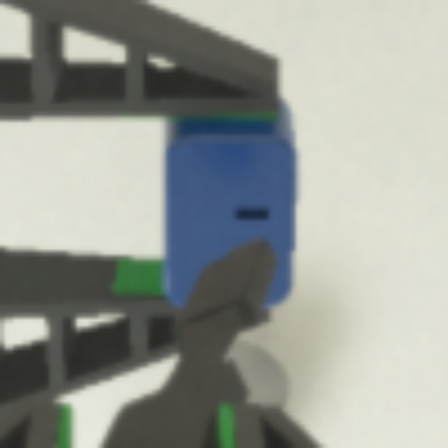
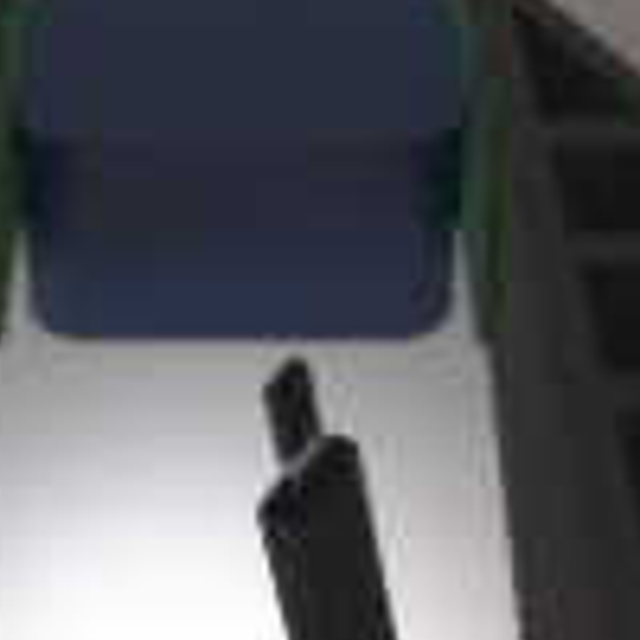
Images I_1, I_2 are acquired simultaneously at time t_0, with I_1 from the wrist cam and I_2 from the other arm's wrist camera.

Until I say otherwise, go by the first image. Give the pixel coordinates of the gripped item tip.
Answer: (246, 248)
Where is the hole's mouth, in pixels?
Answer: (251, 213)
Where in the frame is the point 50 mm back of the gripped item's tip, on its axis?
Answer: (192, 380)
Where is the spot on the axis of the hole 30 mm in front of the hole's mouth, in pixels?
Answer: (258, 319)
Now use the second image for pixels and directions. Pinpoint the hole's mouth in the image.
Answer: (274, 225)
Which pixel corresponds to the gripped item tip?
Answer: (284, 374)
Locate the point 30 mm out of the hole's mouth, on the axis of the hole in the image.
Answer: (272, 545)
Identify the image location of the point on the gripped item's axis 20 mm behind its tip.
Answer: (334, 600)
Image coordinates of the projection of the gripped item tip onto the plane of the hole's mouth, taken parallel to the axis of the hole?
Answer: (286, 235)
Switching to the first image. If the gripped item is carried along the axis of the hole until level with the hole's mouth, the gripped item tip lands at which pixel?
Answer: (244, 208)
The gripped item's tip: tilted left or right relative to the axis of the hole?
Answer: Right
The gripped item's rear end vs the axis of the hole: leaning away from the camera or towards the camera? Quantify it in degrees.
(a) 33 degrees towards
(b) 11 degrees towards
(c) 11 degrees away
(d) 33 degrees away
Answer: b
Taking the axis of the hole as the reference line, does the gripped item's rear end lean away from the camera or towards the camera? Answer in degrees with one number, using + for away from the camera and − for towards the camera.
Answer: -11
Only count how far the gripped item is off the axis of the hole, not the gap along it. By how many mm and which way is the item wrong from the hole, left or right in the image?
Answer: 1.0 mm left
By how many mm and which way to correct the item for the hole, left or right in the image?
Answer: 1.0 mm right
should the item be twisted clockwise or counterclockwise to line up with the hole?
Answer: clockwise
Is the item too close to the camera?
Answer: Yes.
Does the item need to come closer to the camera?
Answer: No.
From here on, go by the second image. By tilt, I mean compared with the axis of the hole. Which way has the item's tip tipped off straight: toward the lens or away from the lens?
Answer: Away from the lens, by 8°.
